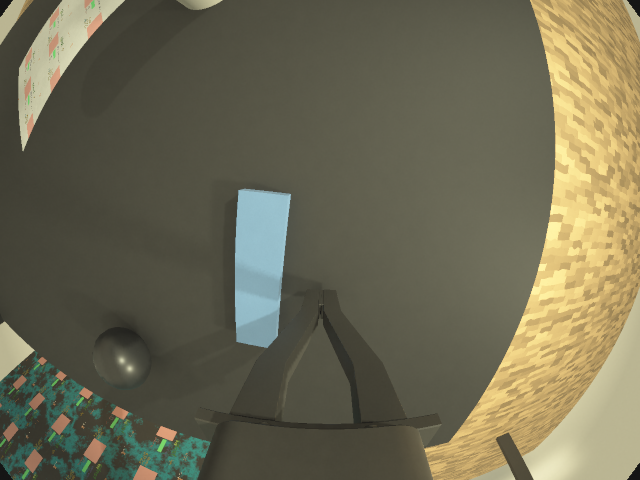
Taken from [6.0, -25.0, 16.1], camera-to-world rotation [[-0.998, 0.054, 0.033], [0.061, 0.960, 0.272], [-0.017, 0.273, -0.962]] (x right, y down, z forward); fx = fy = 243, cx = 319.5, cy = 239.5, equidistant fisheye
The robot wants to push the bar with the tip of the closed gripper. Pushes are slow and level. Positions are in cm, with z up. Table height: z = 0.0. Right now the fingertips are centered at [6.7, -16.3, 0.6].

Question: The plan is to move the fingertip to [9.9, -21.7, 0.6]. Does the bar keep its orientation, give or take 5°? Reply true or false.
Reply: false

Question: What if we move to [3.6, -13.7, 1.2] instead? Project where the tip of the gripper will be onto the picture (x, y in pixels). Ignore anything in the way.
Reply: [364, 327]
